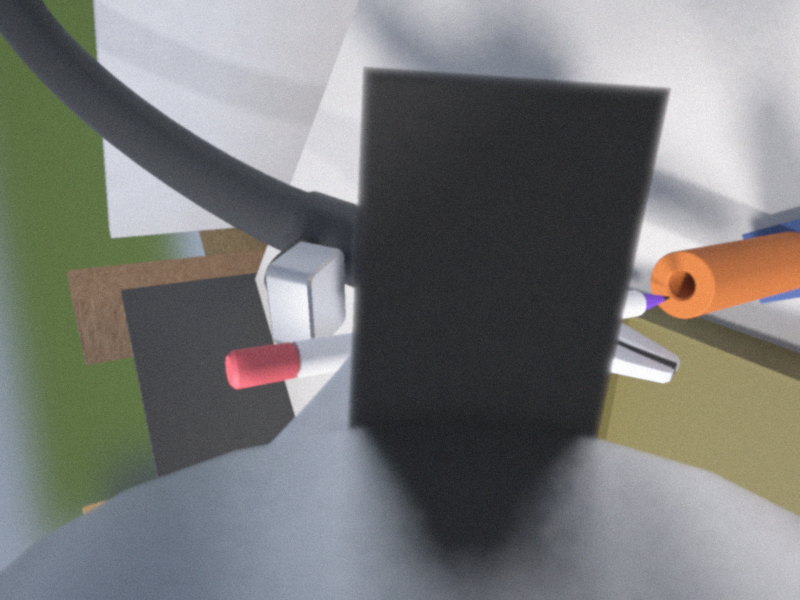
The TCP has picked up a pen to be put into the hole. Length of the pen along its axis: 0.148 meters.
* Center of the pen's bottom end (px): (669, 297)
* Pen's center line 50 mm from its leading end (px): (563, 315)
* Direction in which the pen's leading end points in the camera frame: [0.87, -0.11, 0.48]
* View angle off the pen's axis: 35 degrees
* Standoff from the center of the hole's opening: 6.4 mm
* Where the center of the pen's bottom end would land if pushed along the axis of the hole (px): (680, 294)
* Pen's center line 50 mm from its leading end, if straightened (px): (564, 322)
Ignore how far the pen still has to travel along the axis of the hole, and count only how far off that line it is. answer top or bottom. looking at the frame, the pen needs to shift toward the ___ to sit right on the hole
top
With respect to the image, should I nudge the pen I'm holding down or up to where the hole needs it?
up
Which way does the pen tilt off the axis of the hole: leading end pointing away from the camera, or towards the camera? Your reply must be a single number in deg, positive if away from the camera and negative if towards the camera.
0
